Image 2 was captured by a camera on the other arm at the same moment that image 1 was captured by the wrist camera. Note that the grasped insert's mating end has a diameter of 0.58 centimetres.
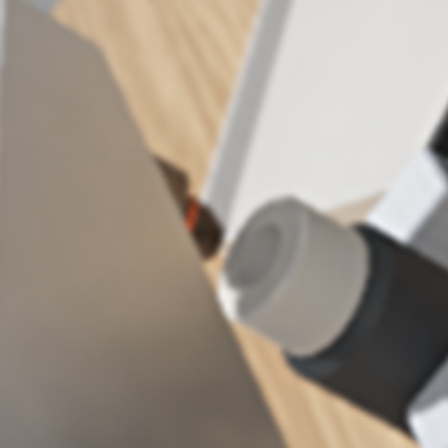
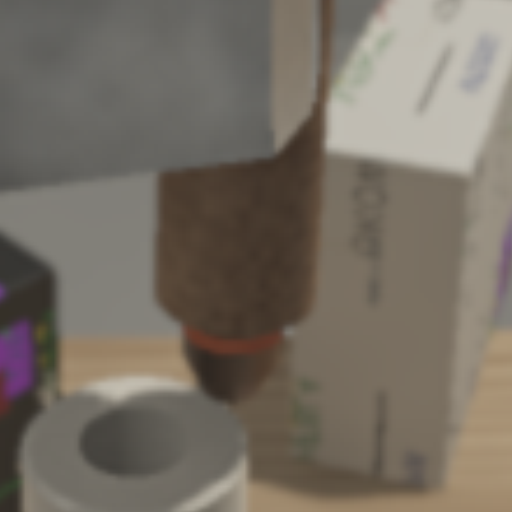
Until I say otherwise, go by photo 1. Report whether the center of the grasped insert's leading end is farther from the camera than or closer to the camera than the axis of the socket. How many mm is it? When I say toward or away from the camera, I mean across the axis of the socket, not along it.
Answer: farther, 6.3 mm
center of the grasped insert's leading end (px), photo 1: (215,244)
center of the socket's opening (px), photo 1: (259,254)
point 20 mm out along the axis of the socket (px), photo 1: (80,151)
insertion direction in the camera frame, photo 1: [0.83, 0.51, 0.24]
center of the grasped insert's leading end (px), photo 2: (230,386)
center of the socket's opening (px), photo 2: (134,440)
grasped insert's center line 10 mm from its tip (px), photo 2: (237,233)
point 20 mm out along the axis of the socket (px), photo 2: (127,120)
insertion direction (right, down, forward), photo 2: [0.00, 0.92, 0.38]
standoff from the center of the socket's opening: 1.1 mm
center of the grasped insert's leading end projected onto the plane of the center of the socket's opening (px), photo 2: (230,402)
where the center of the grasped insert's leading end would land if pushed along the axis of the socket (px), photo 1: (225,249)
